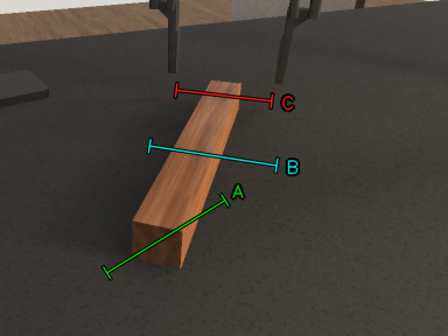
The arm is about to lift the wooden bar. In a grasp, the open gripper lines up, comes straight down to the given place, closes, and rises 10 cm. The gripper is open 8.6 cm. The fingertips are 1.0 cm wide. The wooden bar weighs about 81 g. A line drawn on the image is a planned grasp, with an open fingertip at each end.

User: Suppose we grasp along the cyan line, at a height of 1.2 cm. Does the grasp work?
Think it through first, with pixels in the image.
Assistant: Open fingertips: [149, 145] and [276, 165]
Way in: clear.
The fingers overlap it by 1.2 cm from their tips.
Width at the pads: 2.5 cm
Once gripped, the pads press on it head-on.
Weight: about 81 g
Center of mass: [199, 150], 0.5 cm horizontally from the middle of where it's gripped
The pads can hold that.
Answer: Yes.
